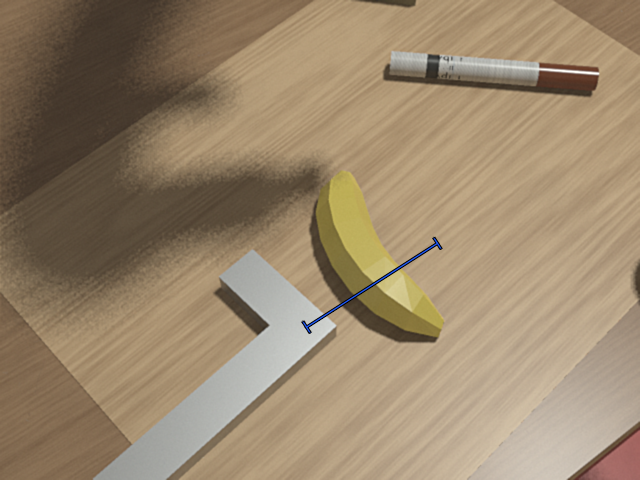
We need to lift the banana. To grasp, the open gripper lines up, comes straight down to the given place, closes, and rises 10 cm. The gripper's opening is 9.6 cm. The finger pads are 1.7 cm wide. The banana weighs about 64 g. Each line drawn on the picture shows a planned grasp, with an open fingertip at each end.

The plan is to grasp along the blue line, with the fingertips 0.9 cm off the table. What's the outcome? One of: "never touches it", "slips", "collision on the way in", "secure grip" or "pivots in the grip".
collision on the way in
